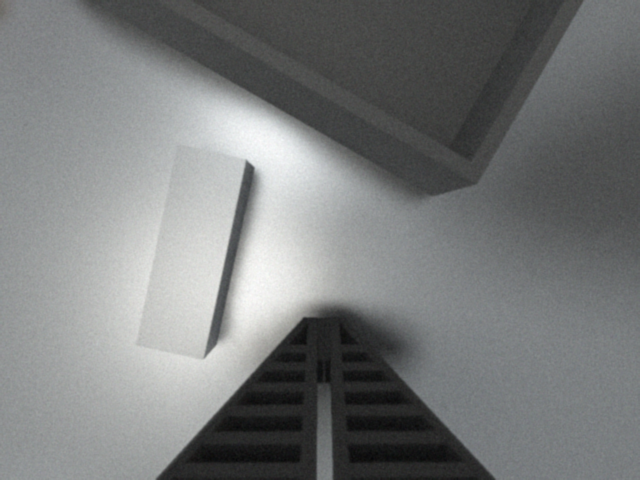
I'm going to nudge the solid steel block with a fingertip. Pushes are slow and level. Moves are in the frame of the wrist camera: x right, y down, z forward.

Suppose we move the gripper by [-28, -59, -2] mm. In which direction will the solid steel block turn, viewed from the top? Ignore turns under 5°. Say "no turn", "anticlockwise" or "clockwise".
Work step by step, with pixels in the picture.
The push goes from [323, 328] to [234, 143].
In the picture, it goes mostly up.
The center of mass is at [198, 251].
The push's line passes right of the center of mass.
Pushing up, right of the center of mass, turns it counterclockwise.
Answer: anticlockwise

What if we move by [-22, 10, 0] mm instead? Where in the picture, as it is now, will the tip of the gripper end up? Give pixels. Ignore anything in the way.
[255, 361]
